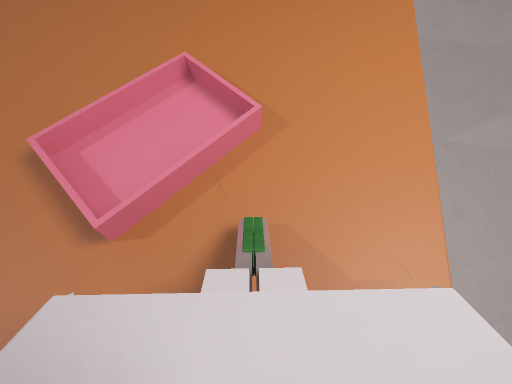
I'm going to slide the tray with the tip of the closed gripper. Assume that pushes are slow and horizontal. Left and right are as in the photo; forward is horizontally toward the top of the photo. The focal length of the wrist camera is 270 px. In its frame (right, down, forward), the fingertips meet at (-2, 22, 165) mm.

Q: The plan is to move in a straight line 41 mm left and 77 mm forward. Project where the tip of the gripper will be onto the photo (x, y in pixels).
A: (198, 131)

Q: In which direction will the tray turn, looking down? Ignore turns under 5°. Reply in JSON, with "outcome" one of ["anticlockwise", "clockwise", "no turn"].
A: {"outcome": "anticlockwise"}

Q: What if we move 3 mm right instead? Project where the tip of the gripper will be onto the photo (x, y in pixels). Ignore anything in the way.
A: (258, 228)

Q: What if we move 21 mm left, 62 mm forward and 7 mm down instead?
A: (225, 152)

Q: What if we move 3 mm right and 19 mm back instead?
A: (258, 259)

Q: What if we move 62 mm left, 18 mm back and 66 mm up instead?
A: (82, 207)
